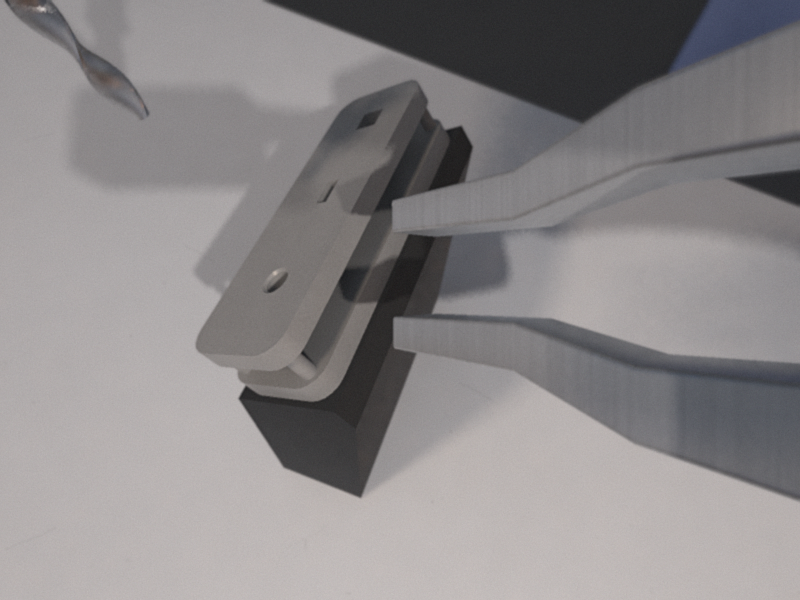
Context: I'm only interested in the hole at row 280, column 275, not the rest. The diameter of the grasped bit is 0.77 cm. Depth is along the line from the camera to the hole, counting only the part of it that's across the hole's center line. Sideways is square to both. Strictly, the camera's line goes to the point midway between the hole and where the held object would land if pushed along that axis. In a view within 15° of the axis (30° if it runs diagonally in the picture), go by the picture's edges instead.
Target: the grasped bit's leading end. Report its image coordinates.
(143, 115)

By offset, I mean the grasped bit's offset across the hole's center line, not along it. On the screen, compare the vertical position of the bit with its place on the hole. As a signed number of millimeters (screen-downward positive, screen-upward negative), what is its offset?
-7 mm

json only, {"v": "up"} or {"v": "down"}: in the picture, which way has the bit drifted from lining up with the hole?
{"v": "up"}

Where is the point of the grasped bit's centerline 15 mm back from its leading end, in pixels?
(90, 63)

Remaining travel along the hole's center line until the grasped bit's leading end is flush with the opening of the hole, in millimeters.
52 mm

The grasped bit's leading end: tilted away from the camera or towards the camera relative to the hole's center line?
Away

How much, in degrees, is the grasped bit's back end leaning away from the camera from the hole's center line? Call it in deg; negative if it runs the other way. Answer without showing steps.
-6

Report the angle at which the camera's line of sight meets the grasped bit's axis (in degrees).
76

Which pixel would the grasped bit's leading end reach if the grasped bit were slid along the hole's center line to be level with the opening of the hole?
(278, 250)

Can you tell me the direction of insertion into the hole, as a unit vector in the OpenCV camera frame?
[0.50, 0.59, 0.64]

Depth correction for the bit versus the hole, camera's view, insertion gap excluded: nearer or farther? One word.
nearer

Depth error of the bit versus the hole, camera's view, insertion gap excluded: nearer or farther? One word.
farther
